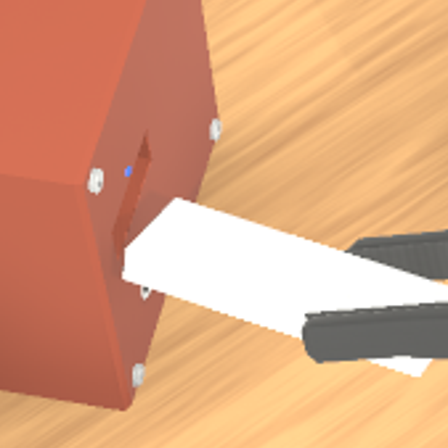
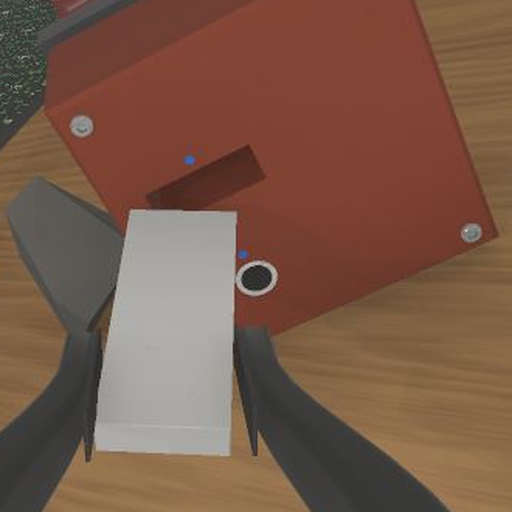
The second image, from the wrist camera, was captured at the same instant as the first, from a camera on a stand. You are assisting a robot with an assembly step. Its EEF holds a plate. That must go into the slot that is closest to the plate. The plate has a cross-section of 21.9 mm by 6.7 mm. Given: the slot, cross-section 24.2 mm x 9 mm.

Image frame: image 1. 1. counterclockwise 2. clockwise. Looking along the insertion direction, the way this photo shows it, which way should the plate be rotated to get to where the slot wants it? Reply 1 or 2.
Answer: 1
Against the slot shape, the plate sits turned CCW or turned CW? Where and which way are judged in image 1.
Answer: CW
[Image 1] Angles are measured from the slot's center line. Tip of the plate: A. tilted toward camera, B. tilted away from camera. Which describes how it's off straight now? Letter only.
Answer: B
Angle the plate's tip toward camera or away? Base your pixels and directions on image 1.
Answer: toward
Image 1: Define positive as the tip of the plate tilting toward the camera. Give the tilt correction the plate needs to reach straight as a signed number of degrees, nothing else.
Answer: 5
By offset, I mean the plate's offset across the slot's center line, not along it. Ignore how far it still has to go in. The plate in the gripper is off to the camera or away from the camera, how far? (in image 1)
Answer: To the camera, 1.7 mm.
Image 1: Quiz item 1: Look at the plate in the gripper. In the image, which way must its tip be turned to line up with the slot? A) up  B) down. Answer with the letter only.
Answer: B
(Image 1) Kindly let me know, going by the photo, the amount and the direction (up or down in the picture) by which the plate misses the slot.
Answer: Down, 7.3 mm
